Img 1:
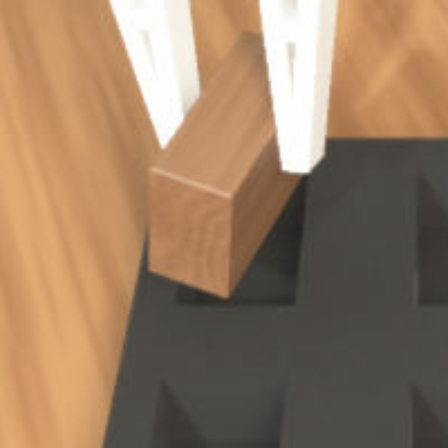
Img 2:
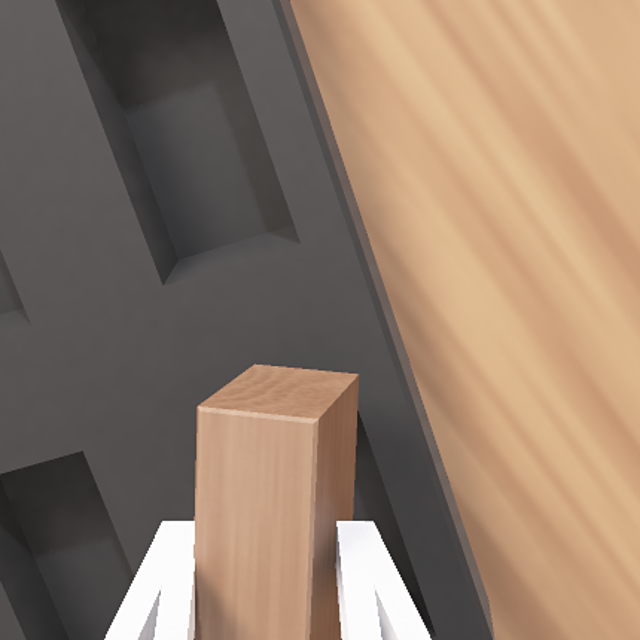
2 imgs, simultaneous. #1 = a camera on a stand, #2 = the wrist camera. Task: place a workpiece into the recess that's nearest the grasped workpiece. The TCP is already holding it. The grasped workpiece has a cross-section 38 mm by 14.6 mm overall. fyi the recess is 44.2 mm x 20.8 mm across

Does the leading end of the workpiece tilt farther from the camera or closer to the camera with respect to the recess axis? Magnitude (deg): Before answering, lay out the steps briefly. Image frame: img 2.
Leading end at [302, 503]
20 mm back along its center line: [262, 556]
If it were straight, that would be at [290, 583]
The difference has a component of 20.4 px closer to the camera
At about 7.28 px/mm, that's 20.4 / 7.28 = 2.8 mm
Its back end leans asin(2.8 / 20) = 8° that way, so its leading end points farther from the camera
Answer: Farther, 8 degrees
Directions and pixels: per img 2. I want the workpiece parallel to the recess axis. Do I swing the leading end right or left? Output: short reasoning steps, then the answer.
Leading end at [302, 503]
20 mm back along its center line: [262, 556]
If it were straight, that would be at [290, 583]
The difference has a component of 31.7 px left
At about 8.25 px/mm, that's 31.7 / 8.25 = 3.8 mm
Its back end leans asin(3.8 / 20) = 11° that way, so its leading end points right
Answer: Left
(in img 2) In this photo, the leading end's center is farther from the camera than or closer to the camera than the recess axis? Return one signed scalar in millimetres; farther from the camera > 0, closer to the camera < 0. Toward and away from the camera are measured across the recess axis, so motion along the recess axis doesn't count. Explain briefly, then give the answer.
Img 2: leading end at [302, 503], recess at [326, 527]
Img 1: leading end at [233, 213], recess at [245, 233]
Let g be the gap along the axis, d the offset away from img 2's camera, and s the offset to the right in img 2
s ≈ -3.8 mm
In img 2 it looks -2.8 mm out along the axis: 0.49 g + 0.87 d + 0.02 s = -2.8
In img 1 it looks 3.7 mm out along the axis: 0.83 g + 0.48 d + 0.29 s = 3.7
Solving: g = 11.3 mm, d = -9.5 mm
Answer: -9.5
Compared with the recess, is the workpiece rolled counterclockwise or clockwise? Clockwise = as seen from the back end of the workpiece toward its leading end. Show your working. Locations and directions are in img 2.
Across its leading end, its midline runs from [254, 497] to [350, 509]
Matched to the recess, that would run from [256, 513] to [348, 493]
So it's rolled about 19° clockwise
Answer: Clockwise
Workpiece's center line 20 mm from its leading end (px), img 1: [237, 130]
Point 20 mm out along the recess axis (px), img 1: [237, 139]
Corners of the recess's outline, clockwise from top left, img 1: [199, 167], [309, 167], [294, 305], [174, 305]
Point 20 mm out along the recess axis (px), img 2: [318, 603]
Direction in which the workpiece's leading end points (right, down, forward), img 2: [0.27, -0.10, 0.96]
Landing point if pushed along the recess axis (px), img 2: [307, 466]
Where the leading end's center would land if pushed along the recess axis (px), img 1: [237, 266]
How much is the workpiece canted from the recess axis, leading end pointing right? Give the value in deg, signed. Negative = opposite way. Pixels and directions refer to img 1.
-5
